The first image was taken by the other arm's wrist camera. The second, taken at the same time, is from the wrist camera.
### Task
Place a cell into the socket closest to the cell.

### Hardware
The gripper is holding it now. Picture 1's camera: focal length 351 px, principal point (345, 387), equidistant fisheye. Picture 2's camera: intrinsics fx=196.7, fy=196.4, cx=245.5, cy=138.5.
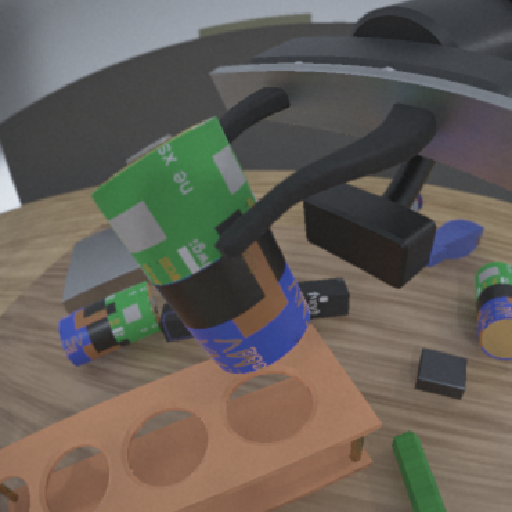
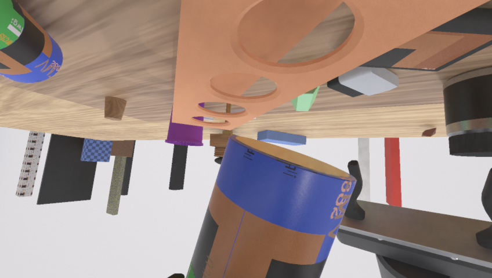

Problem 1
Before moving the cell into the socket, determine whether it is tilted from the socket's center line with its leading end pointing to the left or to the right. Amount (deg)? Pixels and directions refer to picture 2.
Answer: Right, 16.0°
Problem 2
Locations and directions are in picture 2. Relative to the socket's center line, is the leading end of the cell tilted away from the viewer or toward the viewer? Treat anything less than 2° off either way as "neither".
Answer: Toward
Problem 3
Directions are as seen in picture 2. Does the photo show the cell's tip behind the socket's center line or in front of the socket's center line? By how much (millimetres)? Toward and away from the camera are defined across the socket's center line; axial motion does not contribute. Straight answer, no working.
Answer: In front, 2.5 mm
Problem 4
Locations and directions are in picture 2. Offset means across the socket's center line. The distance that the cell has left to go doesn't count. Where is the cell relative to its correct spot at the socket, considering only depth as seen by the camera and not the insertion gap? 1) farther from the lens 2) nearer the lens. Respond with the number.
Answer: 2
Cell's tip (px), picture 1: (260, 331)
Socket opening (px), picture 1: (268, 401)
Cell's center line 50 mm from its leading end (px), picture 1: (172, 188)
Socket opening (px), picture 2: (291, 44)
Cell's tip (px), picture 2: (289, 153)
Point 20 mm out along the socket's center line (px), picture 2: (289, 108)
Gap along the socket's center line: 33.1 mm
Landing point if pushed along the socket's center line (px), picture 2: (293, 39)
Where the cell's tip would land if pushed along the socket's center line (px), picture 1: (272, 397)
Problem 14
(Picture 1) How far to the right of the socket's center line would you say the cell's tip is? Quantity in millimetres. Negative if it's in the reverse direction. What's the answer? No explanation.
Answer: 2.1
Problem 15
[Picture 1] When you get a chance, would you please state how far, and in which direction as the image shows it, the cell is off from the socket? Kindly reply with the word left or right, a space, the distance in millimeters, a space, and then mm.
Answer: right 2.1 mm
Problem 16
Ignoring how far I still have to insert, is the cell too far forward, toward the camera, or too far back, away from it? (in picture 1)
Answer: It's too far back.
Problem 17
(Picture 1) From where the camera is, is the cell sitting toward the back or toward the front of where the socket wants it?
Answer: back
